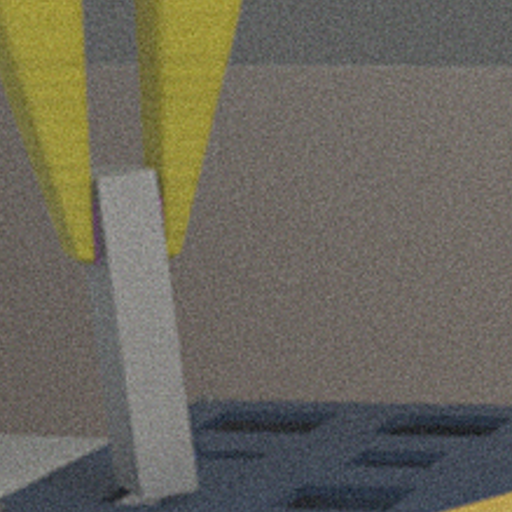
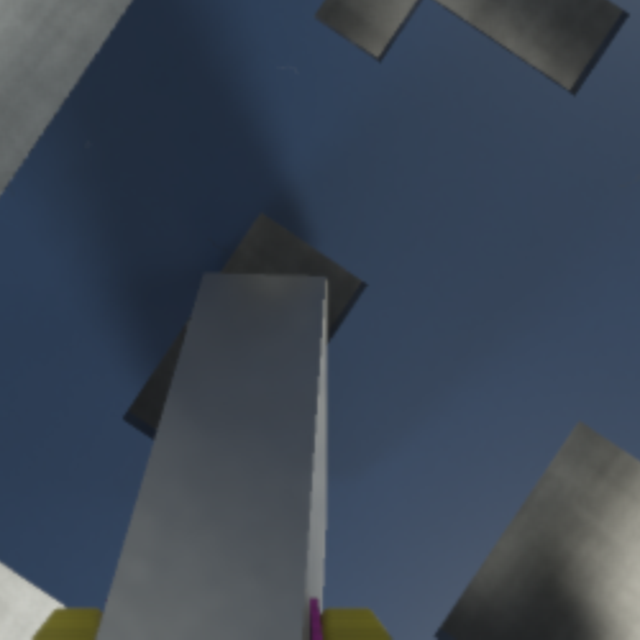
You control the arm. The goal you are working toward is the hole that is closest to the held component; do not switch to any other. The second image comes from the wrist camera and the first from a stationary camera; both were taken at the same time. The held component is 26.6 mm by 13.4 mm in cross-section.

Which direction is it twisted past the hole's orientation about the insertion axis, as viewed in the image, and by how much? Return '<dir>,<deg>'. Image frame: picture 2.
counterclockwise,34.0

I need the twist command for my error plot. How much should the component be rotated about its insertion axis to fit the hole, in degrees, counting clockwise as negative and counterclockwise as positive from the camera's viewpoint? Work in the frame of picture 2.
-34.0°

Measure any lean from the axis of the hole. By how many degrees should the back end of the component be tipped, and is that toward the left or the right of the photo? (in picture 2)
4.8°, toward the right.

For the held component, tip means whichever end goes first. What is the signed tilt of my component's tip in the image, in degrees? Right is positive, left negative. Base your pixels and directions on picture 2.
4.8°

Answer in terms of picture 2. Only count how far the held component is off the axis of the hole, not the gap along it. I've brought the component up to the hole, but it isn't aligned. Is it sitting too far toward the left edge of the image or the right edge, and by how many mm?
The right edge, 2.0 mm

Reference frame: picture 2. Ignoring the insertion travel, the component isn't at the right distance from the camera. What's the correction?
Bring it closer to the camera.

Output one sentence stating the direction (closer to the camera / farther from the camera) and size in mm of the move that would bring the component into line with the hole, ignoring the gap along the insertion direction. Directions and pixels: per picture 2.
Move it 4.1 mm closer to the camera.
